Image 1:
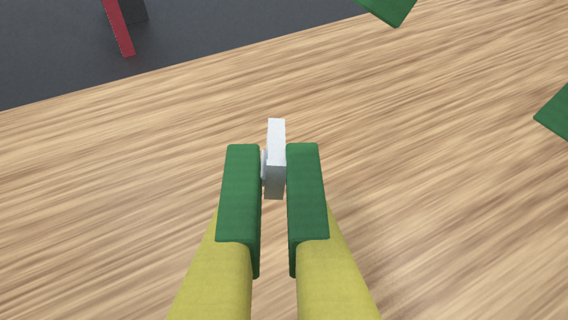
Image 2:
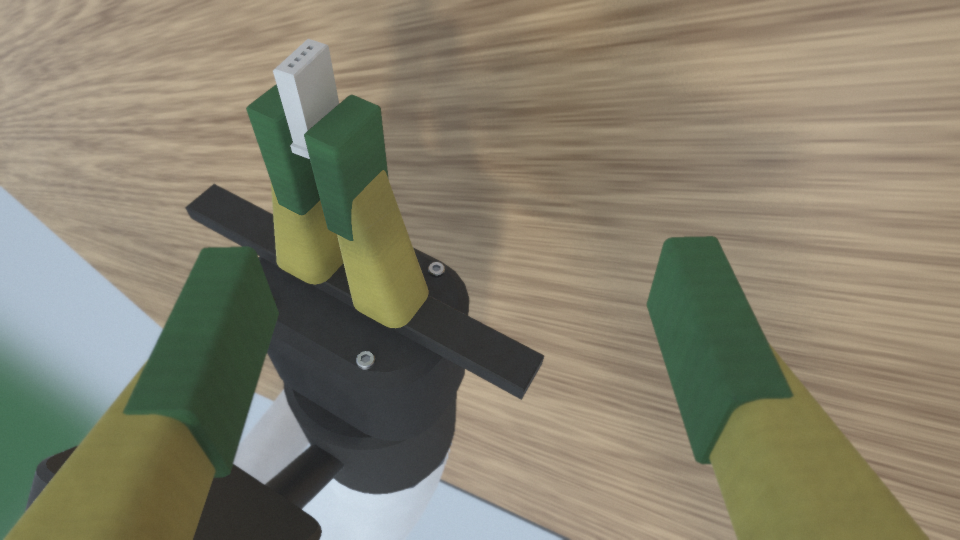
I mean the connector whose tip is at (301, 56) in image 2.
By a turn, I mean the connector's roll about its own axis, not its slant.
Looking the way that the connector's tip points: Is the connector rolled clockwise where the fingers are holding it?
Yes
